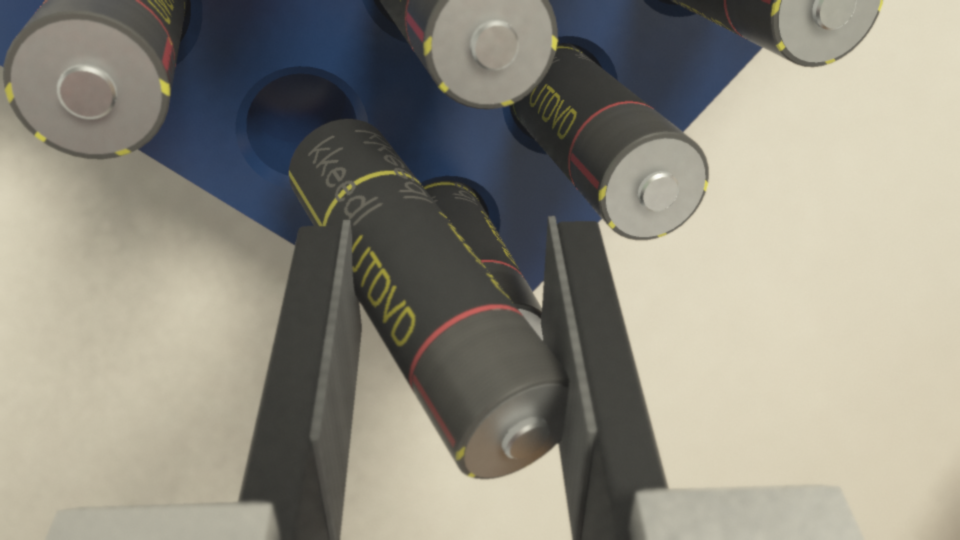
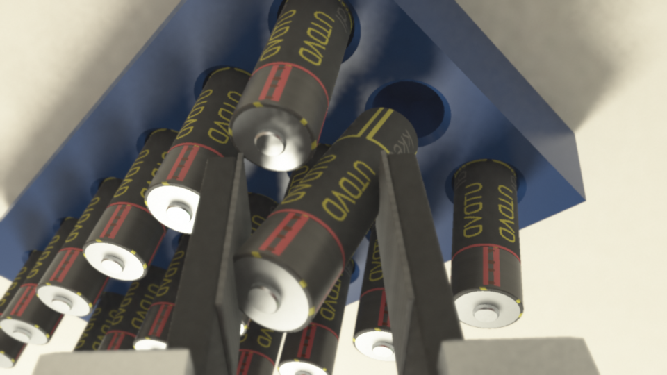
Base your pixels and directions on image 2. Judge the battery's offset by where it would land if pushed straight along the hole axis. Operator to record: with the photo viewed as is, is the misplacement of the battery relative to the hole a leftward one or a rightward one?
Leftward
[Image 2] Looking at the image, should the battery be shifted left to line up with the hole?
No
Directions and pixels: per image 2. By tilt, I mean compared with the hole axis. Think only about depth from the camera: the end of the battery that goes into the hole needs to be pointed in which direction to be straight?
Toward the camera
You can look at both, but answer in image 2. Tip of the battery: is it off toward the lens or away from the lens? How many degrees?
Away from the lens, 11°
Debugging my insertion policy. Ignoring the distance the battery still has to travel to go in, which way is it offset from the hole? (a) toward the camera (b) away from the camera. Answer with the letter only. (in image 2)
a
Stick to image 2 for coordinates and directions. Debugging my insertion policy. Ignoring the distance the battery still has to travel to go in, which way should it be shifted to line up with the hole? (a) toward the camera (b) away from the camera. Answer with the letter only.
b
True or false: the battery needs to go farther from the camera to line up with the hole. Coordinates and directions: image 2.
True
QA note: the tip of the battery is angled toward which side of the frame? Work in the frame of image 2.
Right
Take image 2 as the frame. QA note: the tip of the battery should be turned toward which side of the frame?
Left
